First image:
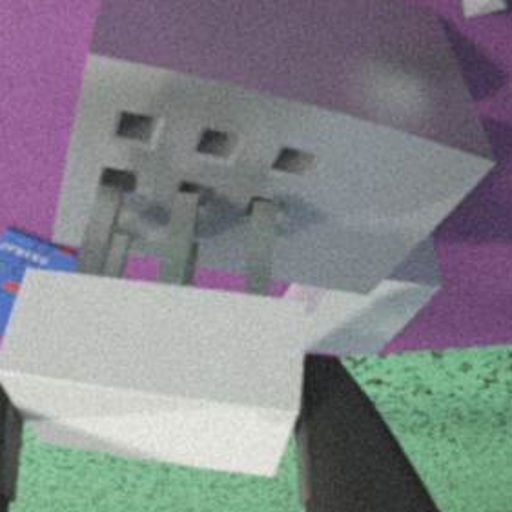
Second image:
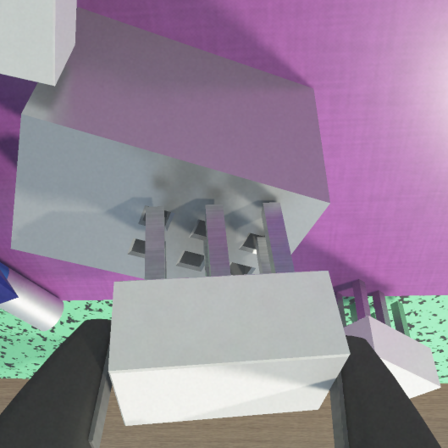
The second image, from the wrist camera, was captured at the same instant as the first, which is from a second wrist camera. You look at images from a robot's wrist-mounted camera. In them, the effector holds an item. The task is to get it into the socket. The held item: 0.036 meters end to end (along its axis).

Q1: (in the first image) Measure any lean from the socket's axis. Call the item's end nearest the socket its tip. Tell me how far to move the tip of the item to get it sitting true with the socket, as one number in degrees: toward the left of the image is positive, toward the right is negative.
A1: 8°
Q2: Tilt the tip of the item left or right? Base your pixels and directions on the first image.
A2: Left
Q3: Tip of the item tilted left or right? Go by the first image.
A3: Right
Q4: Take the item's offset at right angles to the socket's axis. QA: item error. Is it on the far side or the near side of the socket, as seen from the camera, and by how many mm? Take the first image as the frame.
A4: Far side, 10.1 mm
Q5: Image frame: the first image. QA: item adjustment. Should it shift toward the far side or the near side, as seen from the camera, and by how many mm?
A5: Near side, 10.1 mm
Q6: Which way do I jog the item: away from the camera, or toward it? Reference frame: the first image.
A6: toward
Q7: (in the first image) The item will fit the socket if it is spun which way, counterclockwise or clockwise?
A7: clockwise
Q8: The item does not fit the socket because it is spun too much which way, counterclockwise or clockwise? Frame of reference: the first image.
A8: counterclockwise
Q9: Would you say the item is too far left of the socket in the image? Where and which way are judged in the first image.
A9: Yes
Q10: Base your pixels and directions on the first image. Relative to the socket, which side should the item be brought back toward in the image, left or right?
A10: Right
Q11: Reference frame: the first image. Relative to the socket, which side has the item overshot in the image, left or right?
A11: Left
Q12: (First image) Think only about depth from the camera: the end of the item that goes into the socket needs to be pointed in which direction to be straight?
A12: Toward the camera
